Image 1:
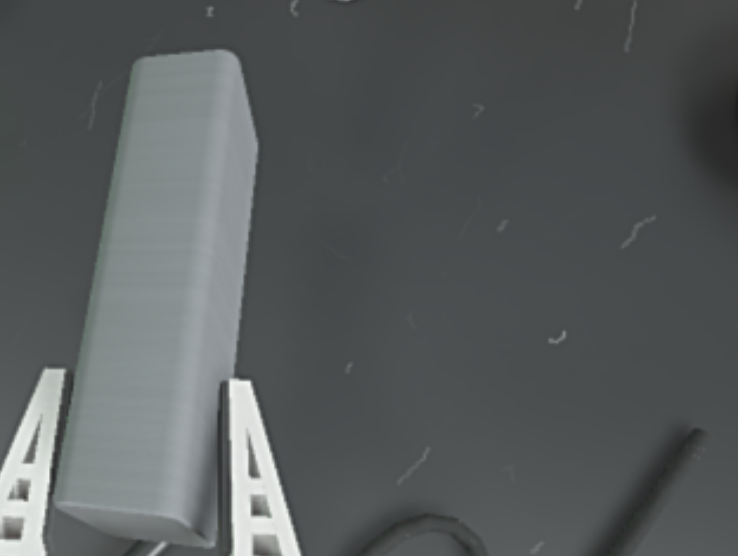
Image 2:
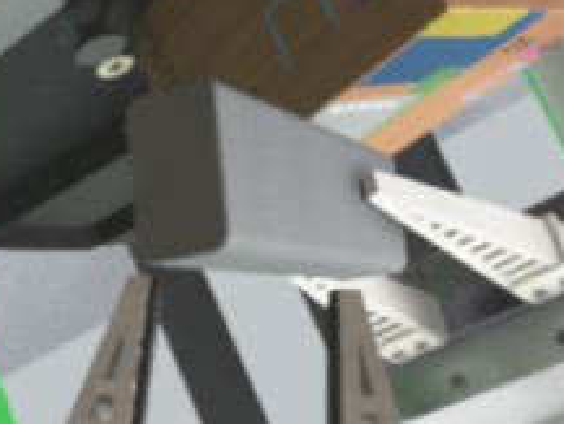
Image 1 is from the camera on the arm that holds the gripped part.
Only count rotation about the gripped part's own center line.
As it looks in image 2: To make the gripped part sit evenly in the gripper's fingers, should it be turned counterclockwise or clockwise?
counterclockwise

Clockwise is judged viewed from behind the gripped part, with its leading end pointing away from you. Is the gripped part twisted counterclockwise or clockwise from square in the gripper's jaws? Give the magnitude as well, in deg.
17° counterclockwise

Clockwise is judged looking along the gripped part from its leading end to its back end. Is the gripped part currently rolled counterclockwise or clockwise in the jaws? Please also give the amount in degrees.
17° clockwise

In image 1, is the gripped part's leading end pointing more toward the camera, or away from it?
away
